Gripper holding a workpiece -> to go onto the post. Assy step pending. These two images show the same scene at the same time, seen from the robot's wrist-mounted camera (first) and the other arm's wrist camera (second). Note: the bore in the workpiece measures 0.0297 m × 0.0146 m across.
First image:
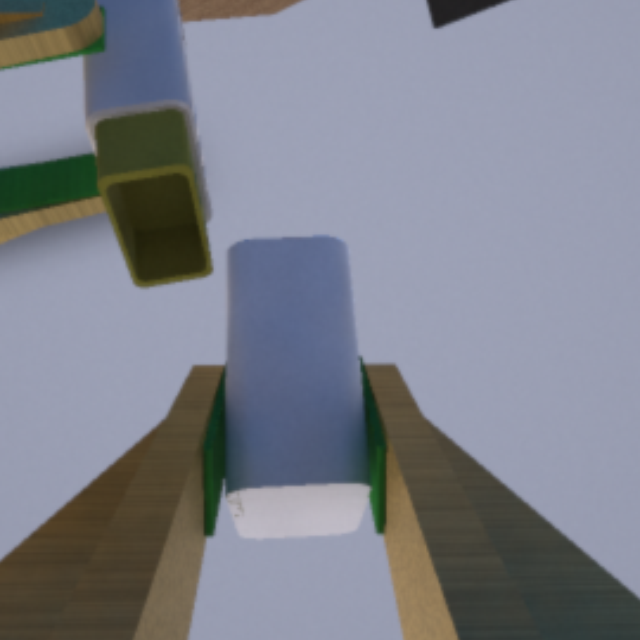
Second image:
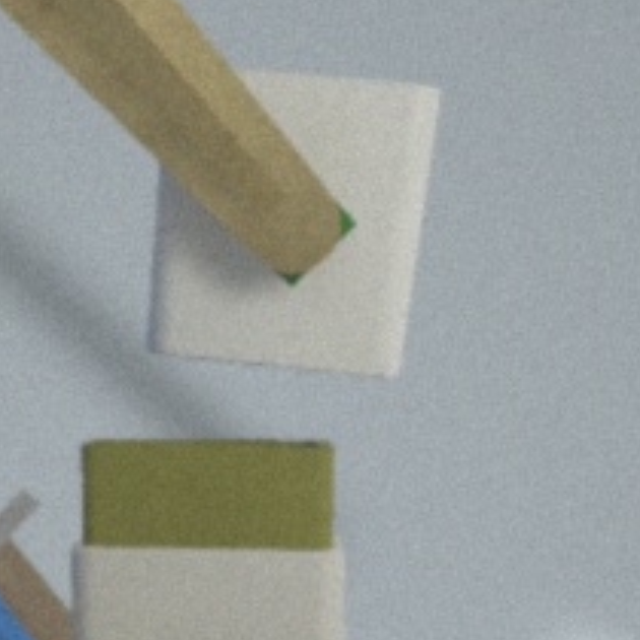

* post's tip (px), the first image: (160, 231)
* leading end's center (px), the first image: (288, 290)
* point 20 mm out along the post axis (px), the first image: (172, 343)
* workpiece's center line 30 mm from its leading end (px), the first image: (297, 486)
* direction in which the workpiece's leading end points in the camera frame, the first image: [-0.05, -0.85, 0.52]
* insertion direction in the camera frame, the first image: [-0.20, -0.78, 0.59]
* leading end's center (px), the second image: (272, 357)
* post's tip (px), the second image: (209, 442)
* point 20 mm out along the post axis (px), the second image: (210, 267)
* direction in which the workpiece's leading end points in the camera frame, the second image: [-0.09, 0.95, 0.29]
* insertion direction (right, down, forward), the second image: [-0.01, 0.99, 0.14]
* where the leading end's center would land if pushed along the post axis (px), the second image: (270, 434)
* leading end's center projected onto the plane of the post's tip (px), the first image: (277, 239)
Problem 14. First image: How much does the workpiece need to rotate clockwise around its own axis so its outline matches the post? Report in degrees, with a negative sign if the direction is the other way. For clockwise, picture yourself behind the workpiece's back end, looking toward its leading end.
-1
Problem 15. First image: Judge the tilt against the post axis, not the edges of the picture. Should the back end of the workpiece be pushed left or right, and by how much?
Right, 8°
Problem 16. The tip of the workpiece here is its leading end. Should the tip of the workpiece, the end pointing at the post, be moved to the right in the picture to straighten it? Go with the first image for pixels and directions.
No
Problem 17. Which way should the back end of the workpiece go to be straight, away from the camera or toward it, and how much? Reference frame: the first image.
Toward the camera, 6 degrees.
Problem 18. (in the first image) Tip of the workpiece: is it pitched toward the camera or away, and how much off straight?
Toward, 6°
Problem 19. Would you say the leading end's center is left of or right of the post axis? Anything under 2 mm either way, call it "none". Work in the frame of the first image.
right
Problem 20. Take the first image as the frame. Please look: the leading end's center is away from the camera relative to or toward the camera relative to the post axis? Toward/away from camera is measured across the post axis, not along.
away
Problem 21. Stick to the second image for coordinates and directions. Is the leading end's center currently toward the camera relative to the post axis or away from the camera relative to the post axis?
away
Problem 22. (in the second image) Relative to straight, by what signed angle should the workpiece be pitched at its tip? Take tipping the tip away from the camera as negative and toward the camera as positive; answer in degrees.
+9°
